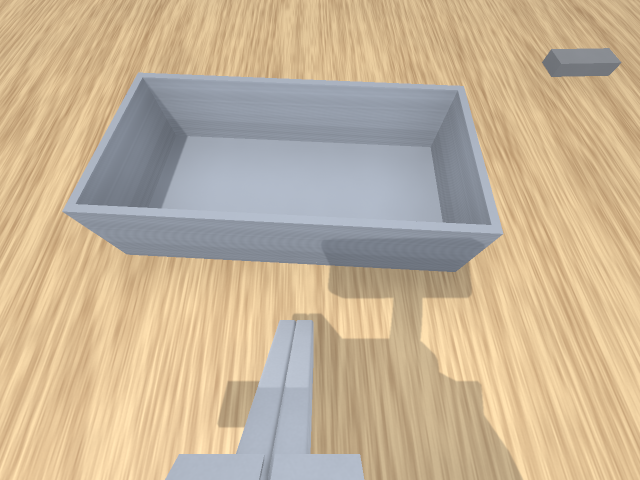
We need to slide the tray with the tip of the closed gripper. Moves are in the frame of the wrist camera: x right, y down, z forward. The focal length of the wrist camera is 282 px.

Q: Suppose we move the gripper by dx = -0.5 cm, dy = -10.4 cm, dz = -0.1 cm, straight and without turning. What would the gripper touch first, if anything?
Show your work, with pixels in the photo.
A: Path of the gripper's tip: (296, 342) to (285, 118)
Height above the table: 1.0 cm to 5.8 cm
After 3.9 cm, a finger hits the tray at (306, 235).
Answer: The tray
